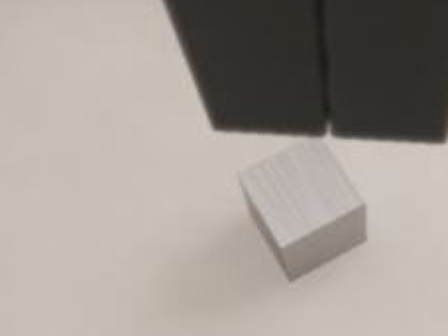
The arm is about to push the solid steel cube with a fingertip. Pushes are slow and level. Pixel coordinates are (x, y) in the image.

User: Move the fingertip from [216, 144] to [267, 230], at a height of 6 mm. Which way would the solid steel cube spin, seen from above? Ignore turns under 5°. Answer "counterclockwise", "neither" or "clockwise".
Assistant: counterclockwise
